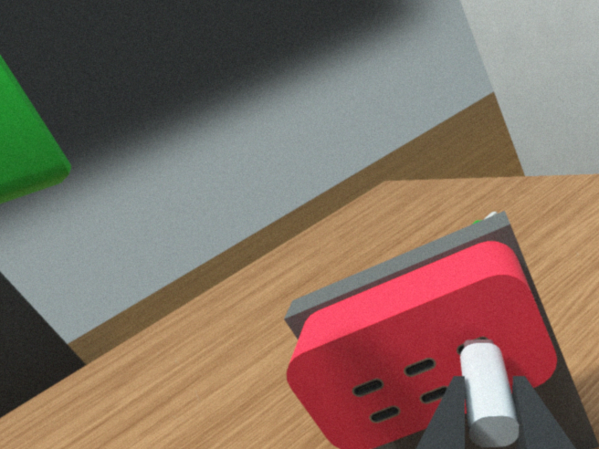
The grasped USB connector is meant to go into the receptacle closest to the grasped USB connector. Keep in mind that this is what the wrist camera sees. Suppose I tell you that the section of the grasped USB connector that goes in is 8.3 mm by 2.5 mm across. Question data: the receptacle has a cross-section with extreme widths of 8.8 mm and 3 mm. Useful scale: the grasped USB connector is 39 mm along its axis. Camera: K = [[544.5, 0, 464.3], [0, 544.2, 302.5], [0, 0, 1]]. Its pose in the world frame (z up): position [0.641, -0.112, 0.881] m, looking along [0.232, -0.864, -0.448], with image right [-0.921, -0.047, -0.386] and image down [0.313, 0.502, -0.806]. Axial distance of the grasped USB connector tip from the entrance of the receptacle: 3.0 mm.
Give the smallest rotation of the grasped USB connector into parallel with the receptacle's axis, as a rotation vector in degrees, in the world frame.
[-2, 0, -1]
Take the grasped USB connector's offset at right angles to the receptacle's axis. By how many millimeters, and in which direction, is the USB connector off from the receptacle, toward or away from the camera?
3 mm toward the camera
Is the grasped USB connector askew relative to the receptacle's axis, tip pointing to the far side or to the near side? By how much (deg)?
Far side, 2.3°
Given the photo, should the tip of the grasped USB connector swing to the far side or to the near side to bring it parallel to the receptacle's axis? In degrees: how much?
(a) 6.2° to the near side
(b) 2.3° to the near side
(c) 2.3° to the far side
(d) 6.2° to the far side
b
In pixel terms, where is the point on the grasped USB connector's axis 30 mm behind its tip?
x=490, y=406
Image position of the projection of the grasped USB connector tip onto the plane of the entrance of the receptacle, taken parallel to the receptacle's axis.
x=477, y=337
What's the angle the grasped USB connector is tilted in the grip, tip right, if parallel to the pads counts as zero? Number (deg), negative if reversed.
-3.8
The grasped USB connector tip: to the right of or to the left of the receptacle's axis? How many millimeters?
Right, 2 mm
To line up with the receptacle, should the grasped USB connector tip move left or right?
Left
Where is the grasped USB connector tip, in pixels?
x=478, y=343
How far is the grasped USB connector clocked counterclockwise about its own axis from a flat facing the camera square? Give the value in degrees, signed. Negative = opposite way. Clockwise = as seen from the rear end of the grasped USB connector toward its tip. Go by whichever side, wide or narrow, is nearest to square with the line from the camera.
-9.5
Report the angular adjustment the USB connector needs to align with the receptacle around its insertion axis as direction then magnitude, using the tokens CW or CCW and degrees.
CCW 22.8
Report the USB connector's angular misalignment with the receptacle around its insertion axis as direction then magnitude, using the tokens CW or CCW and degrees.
CW 22.8
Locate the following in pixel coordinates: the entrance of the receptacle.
x=473, y=346
